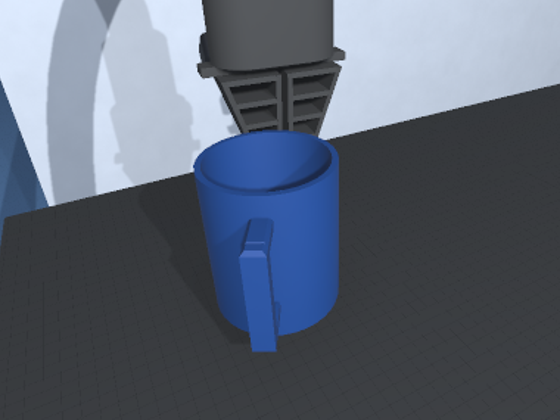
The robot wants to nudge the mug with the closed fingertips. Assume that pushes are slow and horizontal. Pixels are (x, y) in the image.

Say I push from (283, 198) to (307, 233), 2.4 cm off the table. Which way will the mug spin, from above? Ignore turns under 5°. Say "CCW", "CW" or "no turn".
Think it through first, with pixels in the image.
In the image, it goes mostly down.
The center of mass is at (272, 244). Projected to the push's height, it's at (274, 265).
The push's line passes right of the center of mass.
Pushing down, right of the center of mass, turns it clockwise.
Answer: CW
